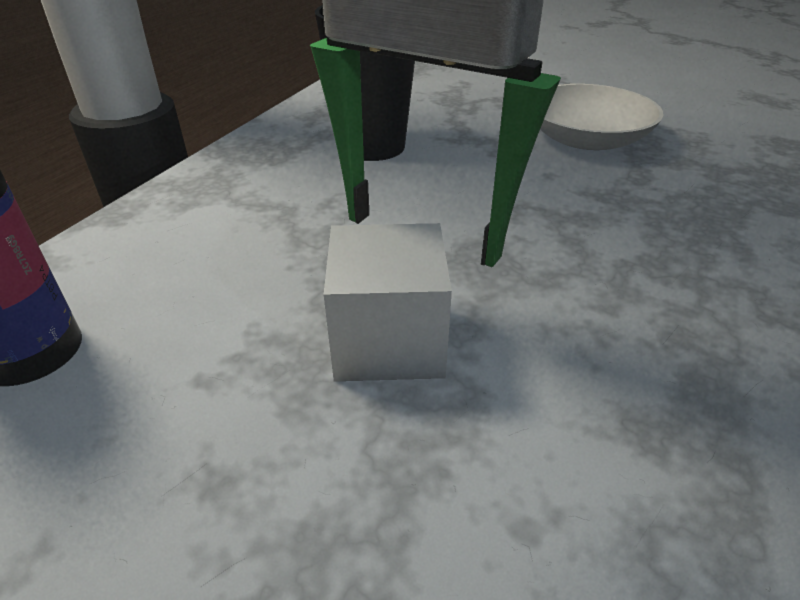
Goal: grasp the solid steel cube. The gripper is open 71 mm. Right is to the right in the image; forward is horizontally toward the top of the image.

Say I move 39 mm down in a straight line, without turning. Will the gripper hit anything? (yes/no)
no
